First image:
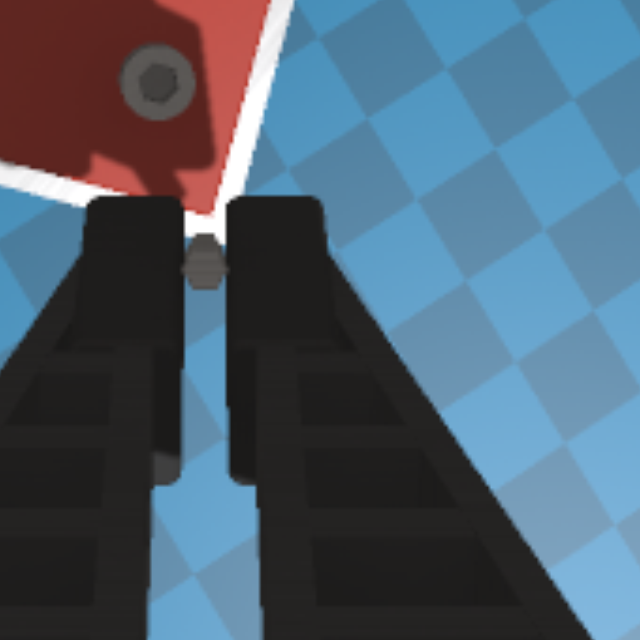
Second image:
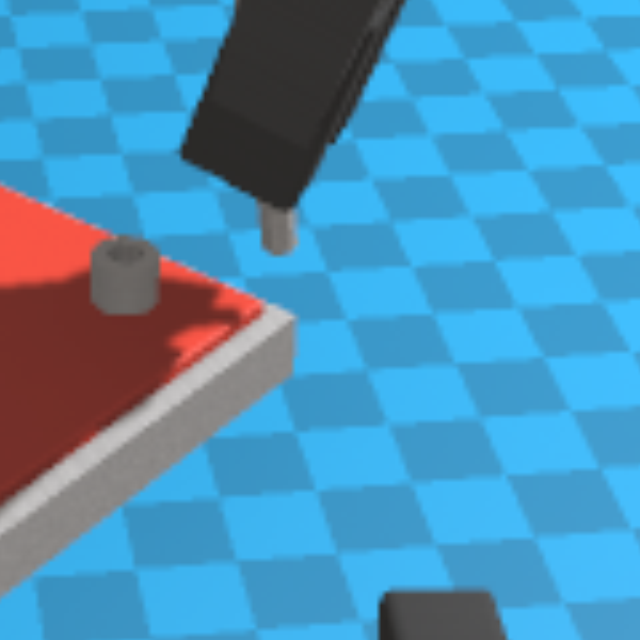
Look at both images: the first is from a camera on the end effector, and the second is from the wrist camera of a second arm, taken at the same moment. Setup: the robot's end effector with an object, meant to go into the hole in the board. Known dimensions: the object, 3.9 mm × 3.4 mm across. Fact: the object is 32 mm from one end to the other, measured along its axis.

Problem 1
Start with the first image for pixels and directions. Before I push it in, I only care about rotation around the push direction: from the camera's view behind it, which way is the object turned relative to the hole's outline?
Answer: Counterclockwise

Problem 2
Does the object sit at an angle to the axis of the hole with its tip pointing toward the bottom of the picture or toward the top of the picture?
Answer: Down

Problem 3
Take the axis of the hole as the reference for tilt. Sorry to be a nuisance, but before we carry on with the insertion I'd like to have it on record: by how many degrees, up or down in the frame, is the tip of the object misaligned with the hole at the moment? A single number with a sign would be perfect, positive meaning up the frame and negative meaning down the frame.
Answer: -6°

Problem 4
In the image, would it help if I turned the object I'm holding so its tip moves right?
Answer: No

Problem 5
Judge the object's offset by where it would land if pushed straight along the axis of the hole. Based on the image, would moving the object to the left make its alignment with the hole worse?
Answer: No

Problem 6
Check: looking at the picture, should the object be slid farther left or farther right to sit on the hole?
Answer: Farther left

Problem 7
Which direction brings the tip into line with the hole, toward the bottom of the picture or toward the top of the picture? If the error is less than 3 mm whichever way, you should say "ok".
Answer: Up

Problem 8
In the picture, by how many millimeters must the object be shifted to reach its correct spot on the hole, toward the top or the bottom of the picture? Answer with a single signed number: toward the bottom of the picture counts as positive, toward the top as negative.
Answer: -16.4 mm
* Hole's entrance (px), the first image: (158, 83)
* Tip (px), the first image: (204, 250)
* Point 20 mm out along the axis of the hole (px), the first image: (173, 101)
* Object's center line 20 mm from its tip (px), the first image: (204, 262)
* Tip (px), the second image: (280, 247)
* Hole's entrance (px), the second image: (125, 253)
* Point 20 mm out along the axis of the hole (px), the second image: (128, 94)
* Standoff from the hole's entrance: 2.5 mm
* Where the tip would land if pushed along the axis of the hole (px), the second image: (279, 267)
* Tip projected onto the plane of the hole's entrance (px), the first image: (202, 246)

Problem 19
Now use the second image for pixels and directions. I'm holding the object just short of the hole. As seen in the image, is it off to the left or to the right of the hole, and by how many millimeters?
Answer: To the right, 17.0 mm
